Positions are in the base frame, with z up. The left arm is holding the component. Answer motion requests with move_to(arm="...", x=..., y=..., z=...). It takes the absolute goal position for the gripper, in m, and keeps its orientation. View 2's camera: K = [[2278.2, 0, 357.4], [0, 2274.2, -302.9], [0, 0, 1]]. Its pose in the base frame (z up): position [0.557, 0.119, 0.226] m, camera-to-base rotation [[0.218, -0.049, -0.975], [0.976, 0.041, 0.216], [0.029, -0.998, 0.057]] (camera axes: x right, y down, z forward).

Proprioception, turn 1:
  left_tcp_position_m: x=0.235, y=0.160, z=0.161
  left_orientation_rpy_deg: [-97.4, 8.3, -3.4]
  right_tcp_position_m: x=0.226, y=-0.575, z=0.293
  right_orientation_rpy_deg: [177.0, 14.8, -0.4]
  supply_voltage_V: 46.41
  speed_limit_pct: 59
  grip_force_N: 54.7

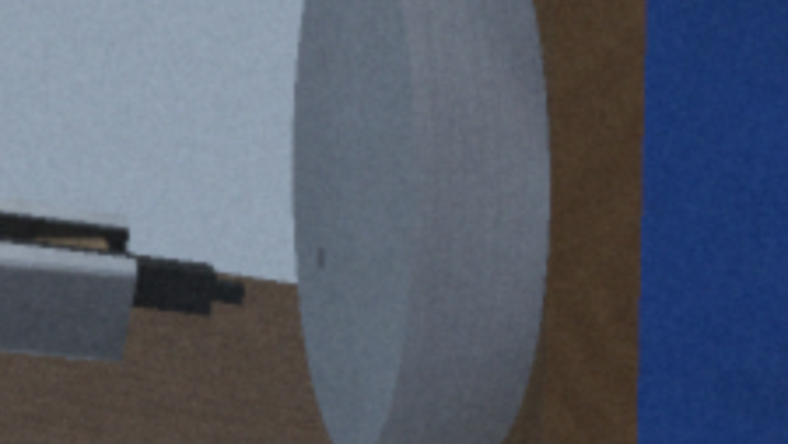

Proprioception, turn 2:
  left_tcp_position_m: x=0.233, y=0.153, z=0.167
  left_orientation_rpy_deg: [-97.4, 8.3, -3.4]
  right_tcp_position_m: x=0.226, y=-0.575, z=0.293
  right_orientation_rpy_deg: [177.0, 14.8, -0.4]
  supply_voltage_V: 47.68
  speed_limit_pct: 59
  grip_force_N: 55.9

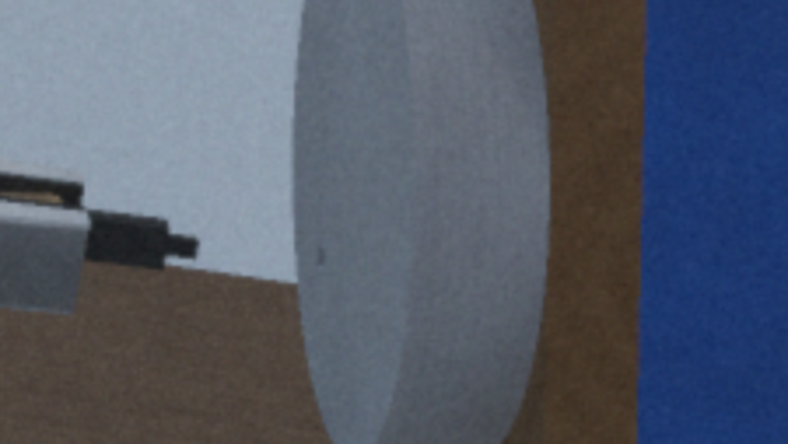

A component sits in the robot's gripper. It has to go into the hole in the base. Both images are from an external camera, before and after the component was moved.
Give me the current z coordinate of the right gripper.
0.293 m

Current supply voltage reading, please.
47.68 V

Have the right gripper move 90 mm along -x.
move_to(arm="right", x=0.136, y=-0.575, z=0.293)

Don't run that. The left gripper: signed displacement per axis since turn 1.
x=-0.002, y=-0.007, z=0.006
